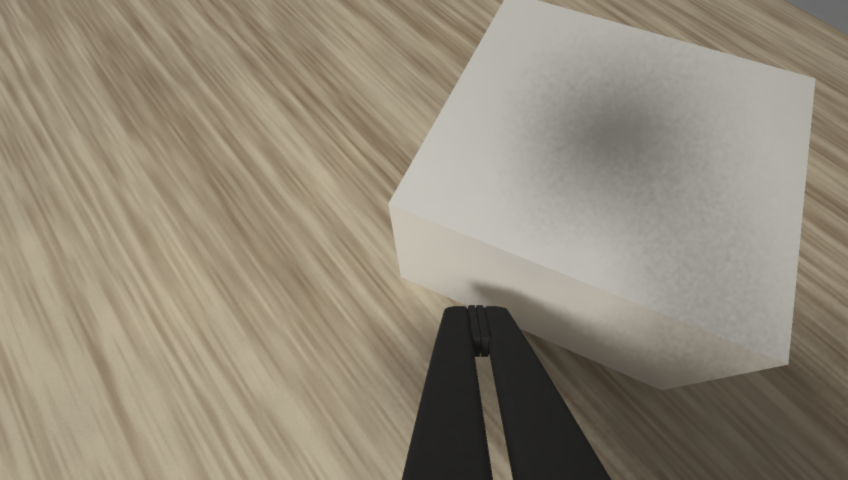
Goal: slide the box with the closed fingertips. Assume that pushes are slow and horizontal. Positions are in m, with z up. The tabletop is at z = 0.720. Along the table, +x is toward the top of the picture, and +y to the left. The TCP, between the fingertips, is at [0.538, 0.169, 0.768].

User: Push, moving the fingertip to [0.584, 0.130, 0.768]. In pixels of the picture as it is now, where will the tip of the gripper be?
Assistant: [580, 181]

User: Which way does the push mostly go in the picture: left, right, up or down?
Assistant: up

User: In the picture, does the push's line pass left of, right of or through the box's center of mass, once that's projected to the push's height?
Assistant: Through it

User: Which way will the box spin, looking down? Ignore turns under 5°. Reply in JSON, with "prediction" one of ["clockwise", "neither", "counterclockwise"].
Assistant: {"prediction": "neither"}
